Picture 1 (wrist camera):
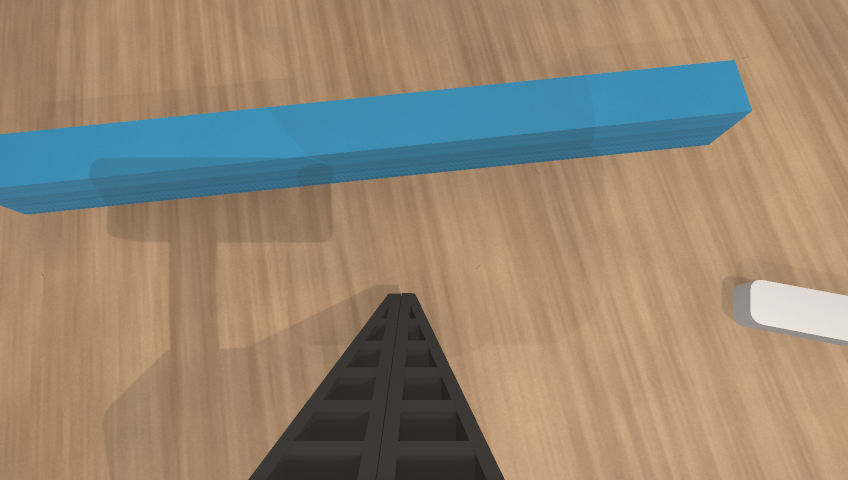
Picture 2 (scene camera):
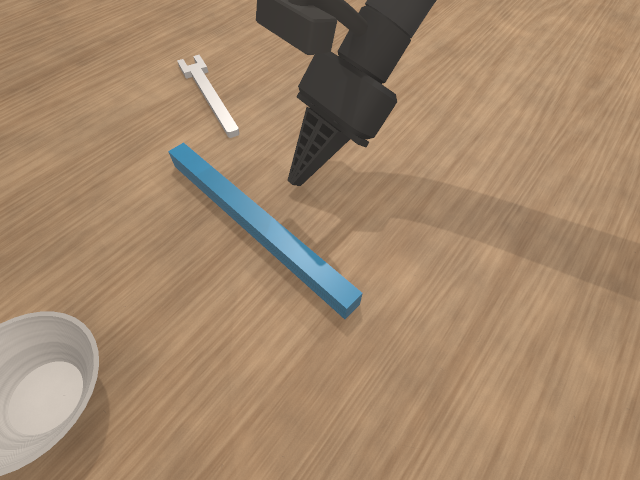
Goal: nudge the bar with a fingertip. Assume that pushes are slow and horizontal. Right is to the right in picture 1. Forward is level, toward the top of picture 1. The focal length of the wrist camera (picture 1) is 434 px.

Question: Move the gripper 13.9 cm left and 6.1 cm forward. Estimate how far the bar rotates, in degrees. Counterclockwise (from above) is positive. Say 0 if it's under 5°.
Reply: -9
